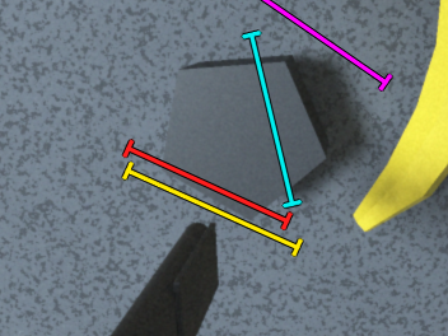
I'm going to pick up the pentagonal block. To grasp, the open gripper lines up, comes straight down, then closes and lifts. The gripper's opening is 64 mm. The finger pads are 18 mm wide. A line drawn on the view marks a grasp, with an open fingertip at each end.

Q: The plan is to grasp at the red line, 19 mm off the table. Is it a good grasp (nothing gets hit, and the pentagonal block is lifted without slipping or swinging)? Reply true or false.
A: true
